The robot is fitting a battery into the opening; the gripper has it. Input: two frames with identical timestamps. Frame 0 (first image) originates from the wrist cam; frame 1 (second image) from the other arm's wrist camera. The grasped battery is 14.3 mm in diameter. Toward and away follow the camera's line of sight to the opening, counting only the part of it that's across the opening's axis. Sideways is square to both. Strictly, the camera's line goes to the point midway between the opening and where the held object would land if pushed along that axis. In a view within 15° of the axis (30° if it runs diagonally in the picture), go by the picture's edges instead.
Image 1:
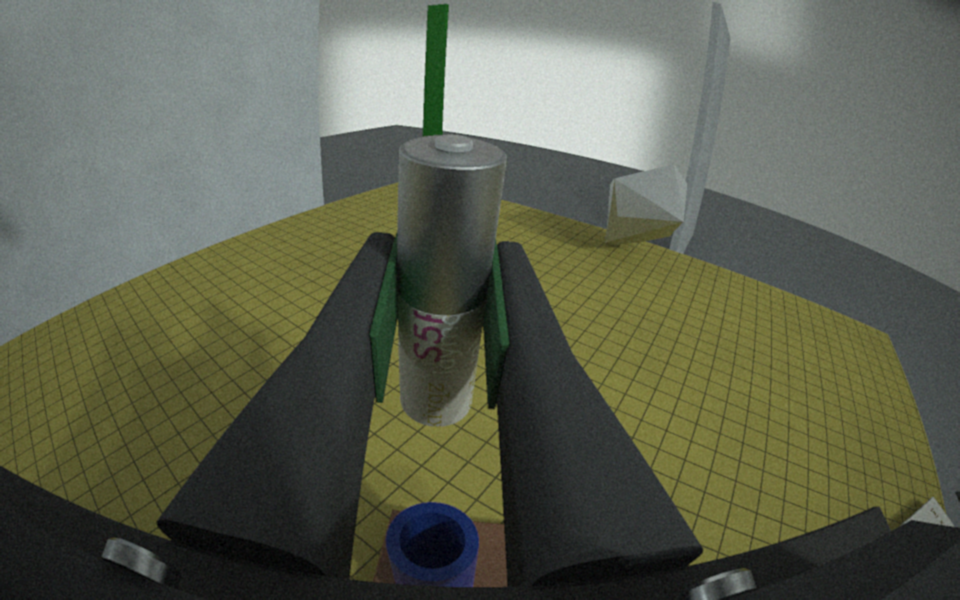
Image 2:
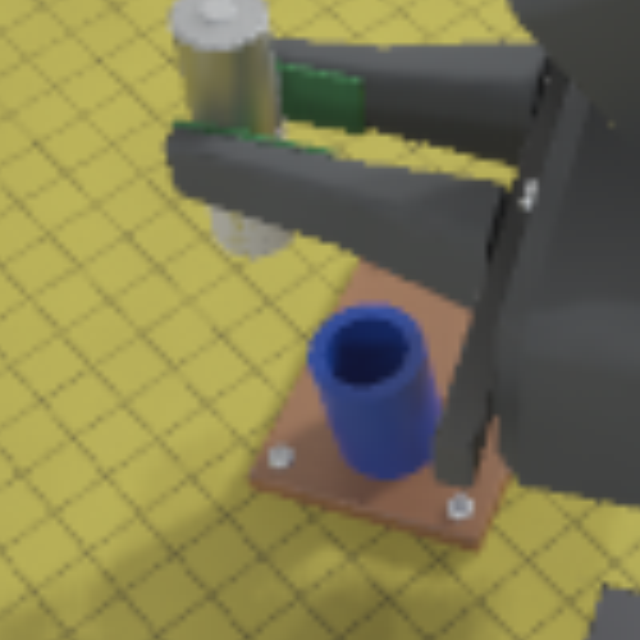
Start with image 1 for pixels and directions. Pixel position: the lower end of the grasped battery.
(435, 399)

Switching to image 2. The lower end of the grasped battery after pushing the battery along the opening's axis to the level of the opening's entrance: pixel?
(297, 338)

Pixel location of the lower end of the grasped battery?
(255, 226)

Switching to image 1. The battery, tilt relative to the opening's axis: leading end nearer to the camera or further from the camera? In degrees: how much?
Further, 6°

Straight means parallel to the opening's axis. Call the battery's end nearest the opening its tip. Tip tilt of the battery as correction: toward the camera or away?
As correction, the tip should be tilted 6° toward the camera.

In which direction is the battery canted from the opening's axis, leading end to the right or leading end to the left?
Left

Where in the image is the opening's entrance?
(432, 539)

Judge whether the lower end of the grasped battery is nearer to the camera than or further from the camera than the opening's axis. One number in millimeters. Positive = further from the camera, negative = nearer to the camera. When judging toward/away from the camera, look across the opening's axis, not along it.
+13.6

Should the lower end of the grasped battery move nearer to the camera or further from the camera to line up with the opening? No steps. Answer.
Nearer

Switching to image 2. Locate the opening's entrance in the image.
(366, 351)

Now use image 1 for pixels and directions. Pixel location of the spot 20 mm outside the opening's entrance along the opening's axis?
(430, 495)

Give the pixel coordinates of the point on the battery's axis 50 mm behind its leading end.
(453, 148)

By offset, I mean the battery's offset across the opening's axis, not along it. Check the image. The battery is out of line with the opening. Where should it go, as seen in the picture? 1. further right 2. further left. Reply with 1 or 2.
2

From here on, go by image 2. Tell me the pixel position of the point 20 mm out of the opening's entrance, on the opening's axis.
(346, 289)

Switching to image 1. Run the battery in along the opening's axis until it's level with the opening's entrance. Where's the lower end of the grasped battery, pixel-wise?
(436, 493)

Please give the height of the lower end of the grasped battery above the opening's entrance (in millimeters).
34.4 mm

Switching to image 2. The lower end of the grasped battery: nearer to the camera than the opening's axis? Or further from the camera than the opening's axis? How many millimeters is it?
Further, 7.8 mm

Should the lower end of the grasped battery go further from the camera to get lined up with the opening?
No
